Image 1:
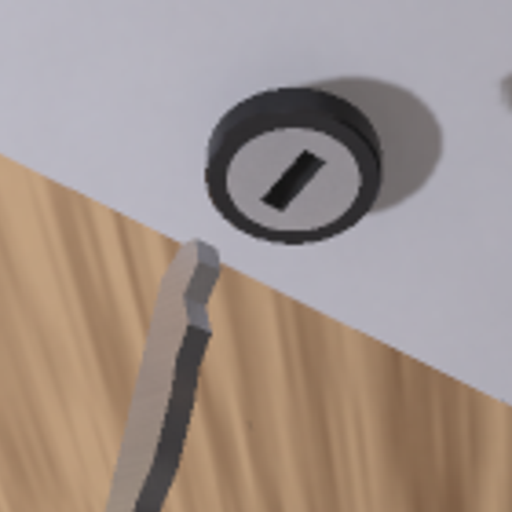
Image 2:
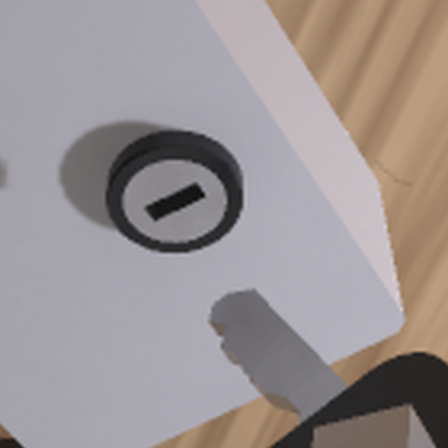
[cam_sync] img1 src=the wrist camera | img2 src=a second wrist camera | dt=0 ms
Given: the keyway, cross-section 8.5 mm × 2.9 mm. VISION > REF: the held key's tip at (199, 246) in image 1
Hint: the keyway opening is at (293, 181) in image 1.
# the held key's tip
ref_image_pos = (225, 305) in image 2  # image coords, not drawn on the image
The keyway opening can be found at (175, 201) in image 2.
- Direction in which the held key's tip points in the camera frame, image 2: [-0.49, -0.24, 0.84]
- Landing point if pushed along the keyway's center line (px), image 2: (224, 240)
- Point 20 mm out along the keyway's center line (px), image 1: (291, 310)
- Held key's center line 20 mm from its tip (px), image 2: (281, 368)
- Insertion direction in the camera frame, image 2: [-0.17, -0.51, 0.84]
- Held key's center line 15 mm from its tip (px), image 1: (167, 384)
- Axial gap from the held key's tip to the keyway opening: 14.4 mm

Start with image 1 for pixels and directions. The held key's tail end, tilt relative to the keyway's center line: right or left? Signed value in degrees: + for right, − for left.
-8.9

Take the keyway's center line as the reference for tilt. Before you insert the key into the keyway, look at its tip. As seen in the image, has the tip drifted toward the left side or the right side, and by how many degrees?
The right side, 8.9 degrees

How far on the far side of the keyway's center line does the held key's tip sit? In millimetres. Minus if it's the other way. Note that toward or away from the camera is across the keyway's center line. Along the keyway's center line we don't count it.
-2.9

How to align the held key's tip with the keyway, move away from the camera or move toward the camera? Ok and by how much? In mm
2.9 mm away
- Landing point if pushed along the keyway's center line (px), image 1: (207, 157)

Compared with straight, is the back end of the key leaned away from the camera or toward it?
Away from the camera
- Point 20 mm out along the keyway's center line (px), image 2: (171, 294)
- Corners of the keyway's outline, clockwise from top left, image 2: (143, 207), (196, 181), (207, 196), (154, 221)

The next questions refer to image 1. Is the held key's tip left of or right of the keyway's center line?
Left

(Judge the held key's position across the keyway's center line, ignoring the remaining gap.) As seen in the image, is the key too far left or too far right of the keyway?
Too far left

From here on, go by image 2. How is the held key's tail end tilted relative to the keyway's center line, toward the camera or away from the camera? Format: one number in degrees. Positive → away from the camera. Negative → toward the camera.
-16.5

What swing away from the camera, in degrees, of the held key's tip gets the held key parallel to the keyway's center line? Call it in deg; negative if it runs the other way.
-16.5
